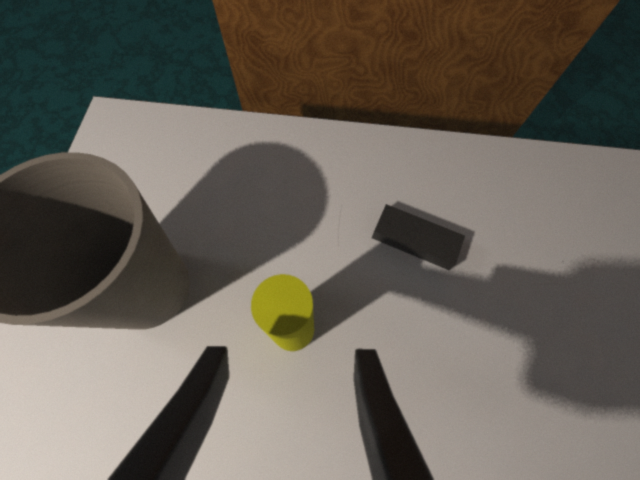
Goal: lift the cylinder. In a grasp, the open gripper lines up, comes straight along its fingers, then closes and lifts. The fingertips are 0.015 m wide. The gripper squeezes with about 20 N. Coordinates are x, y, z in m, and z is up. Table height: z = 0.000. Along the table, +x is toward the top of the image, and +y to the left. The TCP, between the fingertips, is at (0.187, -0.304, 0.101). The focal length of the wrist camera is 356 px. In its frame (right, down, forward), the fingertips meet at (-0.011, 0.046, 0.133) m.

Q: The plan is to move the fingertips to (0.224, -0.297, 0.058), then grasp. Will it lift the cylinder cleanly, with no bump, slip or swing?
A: Yes.

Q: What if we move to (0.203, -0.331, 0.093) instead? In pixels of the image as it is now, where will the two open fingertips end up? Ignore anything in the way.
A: (302, 322) and (416, 324)

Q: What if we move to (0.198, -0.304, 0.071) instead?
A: (245, 341) and (347, 343)
